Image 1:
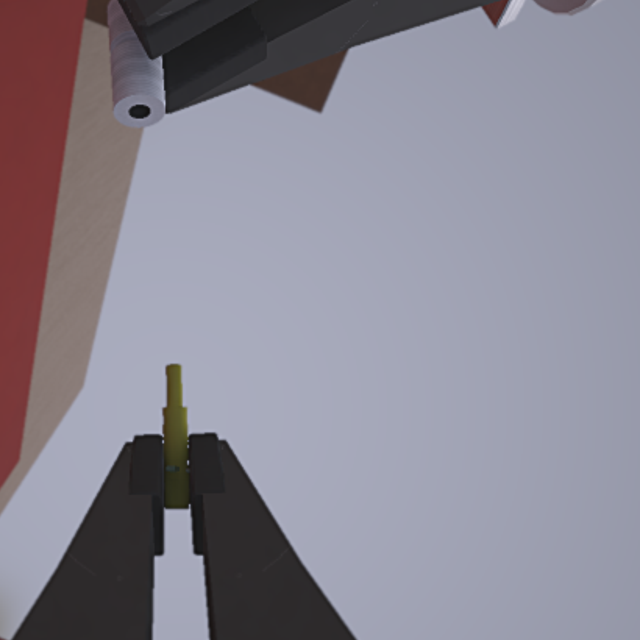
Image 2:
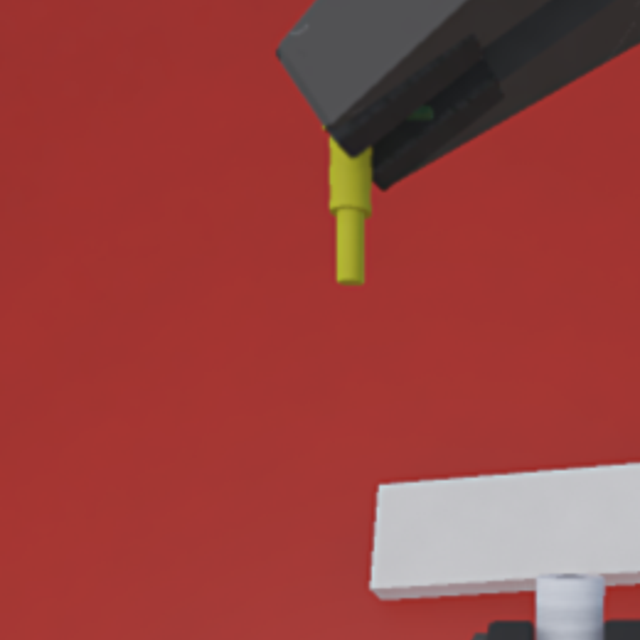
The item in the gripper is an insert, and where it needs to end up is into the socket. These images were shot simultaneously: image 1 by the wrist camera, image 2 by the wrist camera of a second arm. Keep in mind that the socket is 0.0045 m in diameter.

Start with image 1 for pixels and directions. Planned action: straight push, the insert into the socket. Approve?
No. Swing the insert's back end 3° right, pivoting on its tip. Shift the insert 4 mm left and 33 mm toward the camera. Then slide it straight in.
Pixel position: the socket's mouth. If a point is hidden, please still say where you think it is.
[139, 111]
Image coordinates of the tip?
[173, 365]
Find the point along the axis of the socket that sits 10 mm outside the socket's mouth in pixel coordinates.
[142, 159]
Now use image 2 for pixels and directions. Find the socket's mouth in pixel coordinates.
[570, 576]
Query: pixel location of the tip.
[350, 282]
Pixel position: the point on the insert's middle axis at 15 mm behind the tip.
[350, 182]
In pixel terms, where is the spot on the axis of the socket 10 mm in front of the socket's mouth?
[570, 511]
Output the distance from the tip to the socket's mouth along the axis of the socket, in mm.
44 mm
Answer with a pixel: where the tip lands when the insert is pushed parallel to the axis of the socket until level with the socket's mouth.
[354, 574]
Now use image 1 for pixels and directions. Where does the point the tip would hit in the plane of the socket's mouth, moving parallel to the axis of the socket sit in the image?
[161, 193]
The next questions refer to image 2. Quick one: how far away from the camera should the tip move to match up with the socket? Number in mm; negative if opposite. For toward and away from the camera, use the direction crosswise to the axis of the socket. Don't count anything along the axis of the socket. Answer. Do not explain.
-5
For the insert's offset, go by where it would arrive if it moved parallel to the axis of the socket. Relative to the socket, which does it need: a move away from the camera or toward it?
toward
